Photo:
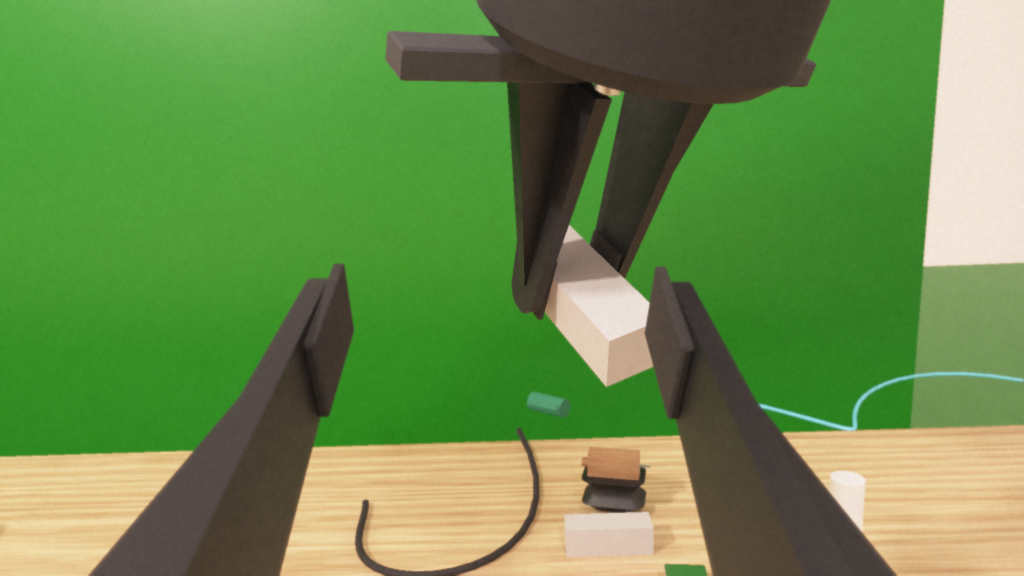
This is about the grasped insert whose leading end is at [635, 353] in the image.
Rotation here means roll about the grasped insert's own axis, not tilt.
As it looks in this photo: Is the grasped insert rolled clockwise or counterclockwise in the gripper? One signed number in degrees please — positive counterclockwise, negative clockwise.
13
